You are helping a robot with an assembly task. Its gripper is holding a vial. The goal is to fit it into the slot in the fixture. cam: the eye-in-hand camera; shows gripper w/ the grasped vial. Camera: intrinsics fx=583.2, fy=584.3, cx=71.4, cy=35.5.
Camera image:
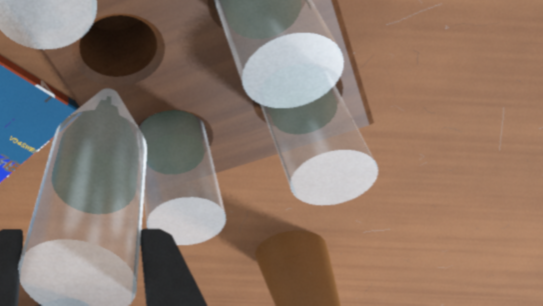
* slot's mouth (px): (118, 51)
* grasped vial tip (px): (108, 96)
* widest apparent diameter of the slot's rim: 79 px
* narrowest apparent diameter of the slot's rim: 61 px

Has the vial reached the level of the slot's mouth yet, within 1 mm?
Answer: no
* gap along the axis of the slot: 1.69 cm
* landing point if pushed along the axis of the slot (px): (106, 56)
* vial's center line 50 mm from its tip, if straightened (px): (119, 270)

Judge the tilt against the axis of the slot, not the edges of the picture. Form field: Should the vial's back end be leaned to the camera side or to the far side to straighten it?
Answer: The back end should be leaned 7° to the far side.

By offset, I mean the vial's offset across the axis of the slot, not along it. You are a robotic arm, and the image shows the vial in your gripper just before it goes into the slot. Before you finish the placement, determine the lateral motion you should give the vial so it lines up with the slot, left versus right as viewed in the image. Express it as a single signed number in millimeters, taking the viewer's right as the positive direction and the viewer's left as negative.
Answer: +3.7 mm

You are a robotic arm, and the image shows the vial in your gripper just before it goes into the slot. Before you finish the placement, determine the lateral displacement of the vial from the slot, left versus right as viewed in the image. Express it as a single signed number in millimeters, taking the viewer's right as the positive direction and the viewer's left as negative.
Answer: -3.7 mm

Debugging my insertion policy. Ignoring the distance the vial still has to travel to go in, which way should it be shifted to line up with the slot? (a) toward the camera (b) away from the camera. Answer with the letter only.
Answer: a

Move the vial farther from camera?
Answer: No
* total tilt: 10°
